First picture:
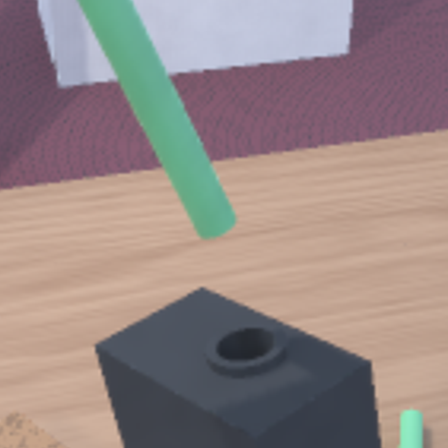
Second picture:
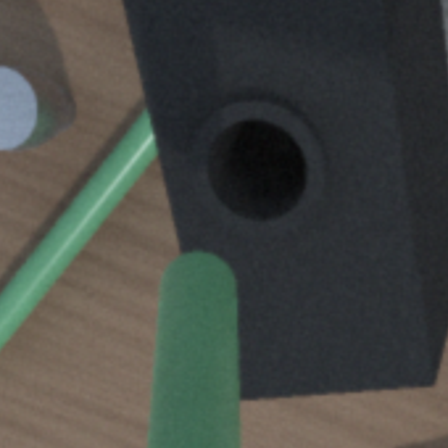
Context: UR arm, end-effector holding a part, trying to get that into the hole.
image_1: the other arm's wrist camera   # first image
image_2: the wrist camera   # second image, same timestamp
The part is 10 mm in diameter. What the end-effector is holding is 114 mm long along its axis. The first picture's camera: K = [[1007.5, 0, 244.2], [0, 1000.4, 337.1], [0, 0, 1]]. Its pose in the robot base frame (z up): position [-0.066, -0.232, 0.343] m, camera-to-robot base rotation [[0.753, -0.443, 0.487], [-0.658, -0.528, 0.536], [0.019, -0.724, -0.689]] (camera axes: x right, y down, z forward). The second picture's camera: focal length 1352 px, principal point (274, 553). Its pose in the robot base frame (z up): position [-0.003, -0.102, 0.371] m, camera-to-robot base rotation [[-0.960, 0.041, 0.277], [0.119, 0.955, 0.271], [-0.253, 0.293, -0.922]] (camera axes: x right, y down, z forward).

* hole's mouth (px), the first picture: (246, 344)
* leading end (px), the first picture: (217, 225)
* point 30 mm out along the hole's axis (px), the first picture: (224, 234)
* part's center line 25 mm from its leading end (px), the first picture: (172, 135)
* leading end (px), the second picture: (198, 287)
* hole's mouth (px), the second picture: (256, 171)
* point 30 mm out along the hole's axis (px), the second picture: (205, 245)
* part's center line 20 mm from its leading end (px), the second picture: (196, 356)
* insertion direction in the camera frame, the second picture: [0.21, -0.55, 0.81]
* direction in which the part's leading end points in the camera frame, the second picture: [-0.04, -0.57, 0.82]
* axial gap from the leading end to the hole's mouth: 29.8 mm
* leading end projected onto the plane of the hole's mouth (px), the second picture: (249, 210)
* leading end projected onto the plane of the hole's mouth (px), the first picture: (238, 333)
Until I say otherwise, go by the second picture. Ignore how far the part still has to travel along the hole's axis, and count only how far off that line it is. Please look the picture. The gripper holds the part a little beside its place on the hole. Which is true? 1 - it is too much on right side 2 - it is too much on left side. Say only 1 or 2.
2
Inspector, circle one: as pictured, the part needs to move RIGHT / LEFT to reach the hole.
Right
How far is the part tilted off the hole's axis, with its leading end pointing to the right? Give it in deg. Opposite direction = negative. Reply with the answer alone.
-14
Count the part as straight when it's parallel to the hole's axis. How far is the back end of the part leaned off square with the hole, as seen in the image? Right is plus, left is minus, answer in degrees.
14°
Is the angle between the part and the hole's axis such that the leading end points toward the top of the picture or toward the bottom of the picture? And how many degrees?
1 degree up
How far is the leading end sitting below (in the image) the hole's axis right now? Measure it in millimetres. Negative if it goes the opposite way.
6.0
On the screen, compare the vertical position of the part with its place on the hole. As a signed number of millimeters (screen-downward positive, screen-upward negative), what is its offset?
+6.0 mm
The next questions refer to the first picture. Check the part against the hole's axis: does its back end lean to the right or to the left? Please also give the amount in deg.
13 degrees left
